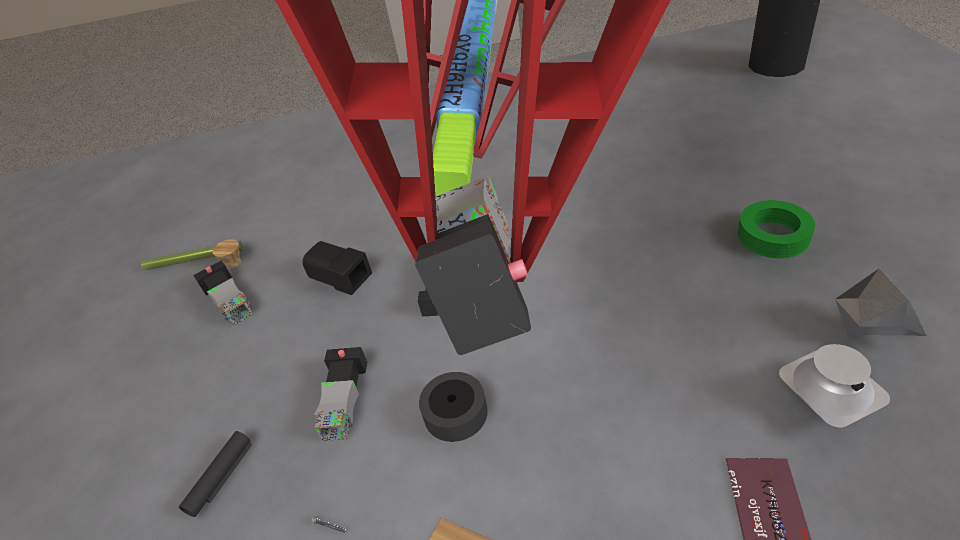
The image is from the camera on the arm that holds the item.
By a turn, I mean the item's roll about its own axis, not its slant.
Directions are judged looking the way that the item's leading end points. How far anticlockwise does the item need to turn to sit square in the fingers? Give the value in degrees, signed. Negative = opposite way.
-22
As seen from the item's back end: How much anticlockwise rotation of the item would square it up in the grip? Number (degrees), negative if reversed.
-22
